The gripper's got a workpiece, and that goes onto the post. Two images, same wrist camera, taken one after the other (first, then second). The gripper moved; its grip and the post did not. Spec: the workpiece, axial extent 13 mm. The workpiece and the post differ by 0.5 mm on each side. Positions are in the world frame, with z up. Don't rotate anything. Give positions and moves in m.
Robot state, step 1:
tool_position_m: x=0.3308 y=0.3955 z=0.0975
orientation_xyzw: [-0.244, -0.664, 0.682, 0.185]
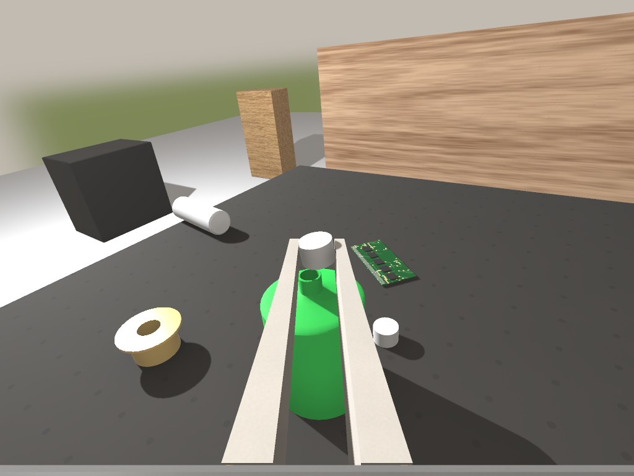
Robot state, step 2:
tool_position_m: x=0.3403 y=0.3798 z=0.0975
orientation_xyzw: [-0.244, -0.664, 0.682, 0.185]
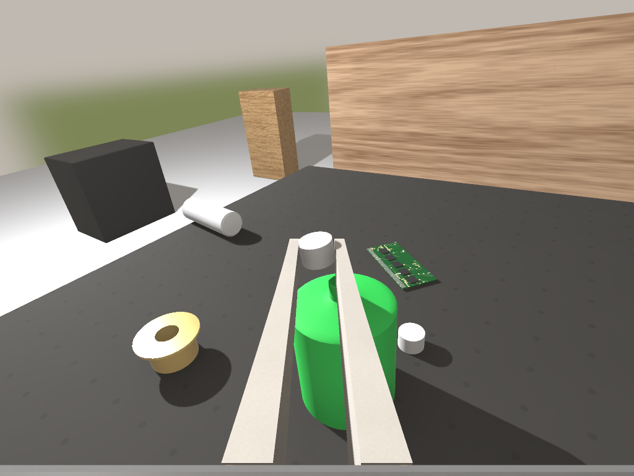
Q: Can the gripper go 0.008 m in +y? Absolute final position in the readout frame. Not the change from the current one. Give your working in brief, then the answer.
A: Now at x=0.3403 y=0.3798 z=0.0975
Move by x=0.0000 y=0.0080 z=0.0000
x: 0.3403 + 0.0000 = 0.3403
y: 0.3798 + 0.0080 = 0.3878
z: 0.0975 + 0.0000 = 0.0975
=> x=0.3403 y=0.3878 z=0.0975
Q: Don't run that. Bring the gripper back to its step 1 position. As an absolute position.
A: x=0.3308 y=0.3955 z=0.0975
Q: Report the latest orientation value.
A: [-0.244, -0.664, 0.682, 0.185]
